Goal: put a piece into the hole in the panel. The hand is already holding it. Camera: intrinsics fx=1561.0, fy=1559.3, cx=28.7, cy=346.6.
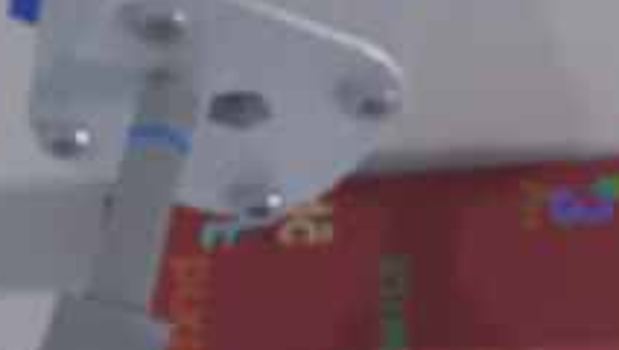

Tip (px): (169, 98)
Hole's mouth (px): (238, 110)
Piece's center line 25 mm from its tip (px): (109, 318)
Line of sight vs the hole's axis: 54°
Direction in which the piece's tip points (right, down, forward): [0.25, -0.83, 0.49]
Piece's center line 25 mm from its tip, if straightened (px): (150, 332)
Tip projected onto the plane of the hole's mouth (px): (170, 89)
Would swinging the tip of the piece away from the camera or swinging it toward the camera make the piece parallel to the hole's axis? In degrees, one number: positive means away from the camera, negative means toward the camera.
-4
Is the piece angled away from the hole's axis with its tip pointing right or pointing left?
Right
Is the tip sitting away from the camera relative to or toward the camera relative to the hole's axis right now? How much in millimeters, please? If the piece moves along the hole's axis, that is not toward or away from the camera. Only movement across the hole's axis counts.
Toward, 2.7 mm
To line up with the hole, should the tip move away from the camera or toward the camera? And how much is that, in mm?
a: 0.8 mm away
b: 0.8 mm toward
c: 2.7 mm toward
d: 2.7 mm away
d
